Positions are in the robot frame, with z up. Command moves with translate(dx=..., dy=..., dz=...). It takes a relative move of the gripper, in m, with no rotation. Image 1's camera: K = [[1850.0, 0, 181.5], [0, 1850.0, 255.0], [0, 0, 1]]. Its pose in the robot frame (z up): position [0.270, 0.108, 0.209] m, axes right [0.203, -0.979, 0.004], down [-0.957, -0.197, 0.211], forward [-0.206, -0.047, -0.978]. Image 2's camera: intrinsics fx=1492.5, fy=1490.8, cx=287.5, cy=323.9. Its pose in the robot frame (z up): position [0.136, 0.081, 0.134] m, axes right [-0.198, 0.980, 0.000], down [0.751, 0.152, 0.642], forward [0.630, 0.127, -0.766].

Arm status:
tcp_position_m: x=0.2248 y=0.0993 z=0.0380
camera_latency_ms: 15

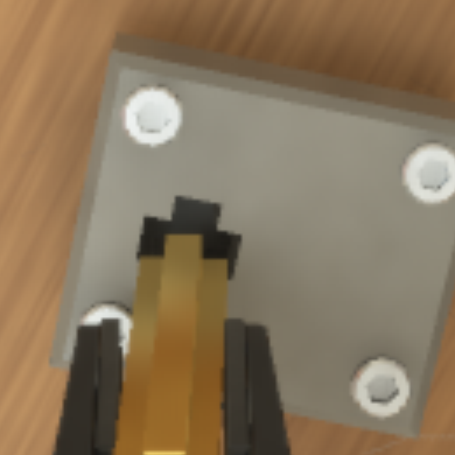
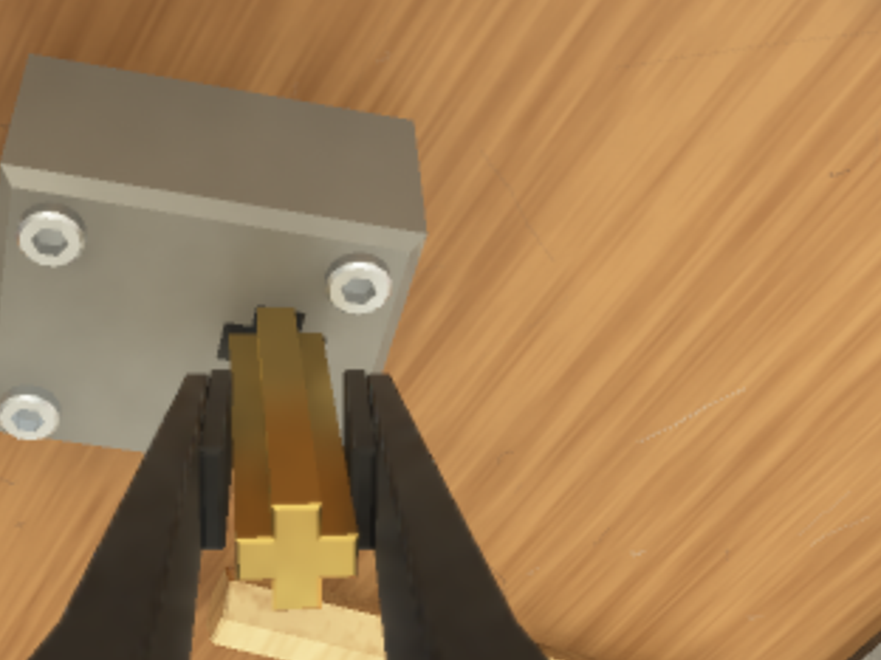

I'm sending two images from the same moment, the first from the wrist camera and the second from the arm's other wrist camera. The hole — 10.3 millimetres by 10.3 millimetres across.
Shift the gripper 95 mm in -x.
translate(dx=-0.0950, dy=0.0000, dz=0.0000)
